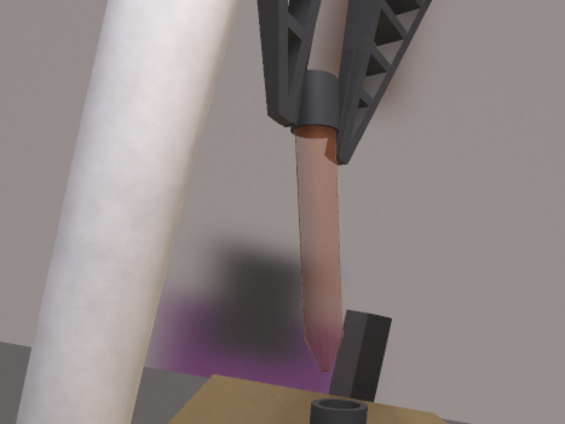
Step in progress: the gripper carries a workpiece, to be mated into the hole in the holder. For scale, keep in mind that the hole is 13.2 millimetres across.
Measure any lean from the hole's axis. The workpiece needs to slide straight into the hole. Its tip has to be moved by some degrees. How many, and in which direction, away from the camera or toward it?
5 degrees, toward the camera.

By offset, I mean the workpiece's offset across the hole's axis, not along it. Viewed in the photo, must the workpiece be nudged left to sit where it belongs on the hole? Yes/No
No

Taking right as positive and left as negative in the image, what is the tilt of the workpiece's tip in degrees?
7°

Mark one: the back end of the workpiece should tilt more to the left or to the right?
right
